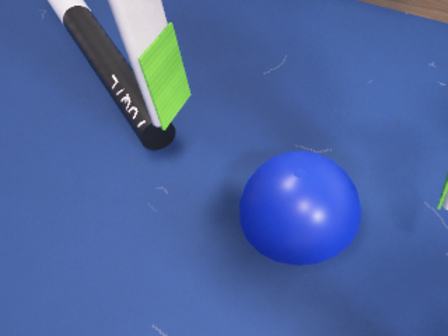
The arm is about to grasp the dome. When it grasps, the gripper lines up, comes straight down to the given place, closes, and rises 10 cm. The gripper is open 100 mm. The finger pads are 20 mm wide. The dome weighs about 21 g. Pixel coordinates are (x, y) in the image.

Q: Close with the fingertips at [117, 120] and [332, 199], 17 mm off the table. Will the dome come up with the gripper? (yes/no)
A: no
